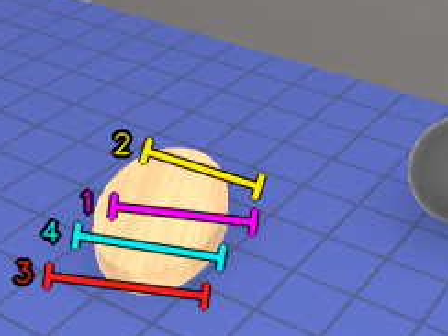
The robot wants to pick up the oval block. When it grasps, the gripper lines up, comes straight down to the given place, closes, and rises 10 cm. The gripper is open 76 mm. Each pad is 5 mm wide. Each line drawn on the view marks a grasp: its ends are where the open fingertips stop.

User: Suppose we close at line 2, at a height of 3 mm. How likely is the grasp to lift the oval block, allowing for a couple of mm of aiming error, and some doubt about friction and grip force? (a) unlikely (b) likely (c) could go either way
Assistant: a
